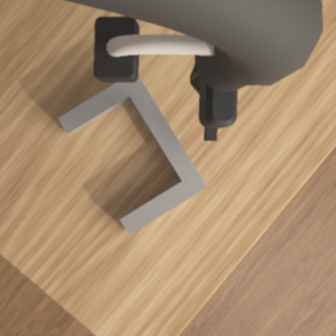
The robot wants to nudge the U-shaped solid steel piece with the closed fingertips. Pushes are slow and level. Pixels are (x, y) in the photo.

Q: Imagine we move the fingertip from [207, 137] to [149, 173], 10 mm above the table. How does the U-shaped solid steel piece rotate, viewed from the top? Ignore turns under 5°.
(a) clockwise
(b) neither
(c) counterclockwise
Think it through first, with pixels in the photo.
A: In the photo, it goes mostly left.
The center of mass is at [142, 146].
The push's line passes below the center of mass.
Pushing left, below the center of mass, turns it clockwise.
Answer: a
